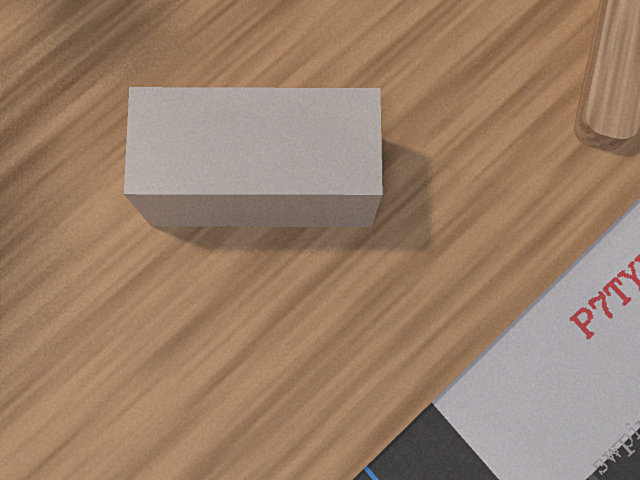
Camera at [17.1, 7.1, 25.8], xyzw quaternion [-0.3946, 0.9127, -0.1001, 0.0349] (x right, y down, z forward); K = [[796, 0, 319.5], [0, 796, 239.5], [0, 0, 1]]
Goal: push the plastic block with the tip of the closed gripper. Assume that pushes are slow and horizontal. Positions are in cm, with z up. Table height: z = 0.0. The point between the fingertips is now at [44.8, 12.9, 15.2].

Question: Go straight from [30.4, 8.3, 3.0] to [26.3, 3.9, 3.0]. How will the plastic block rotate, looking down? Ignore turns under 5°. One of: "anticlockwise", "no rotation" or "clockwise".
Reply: clockwise
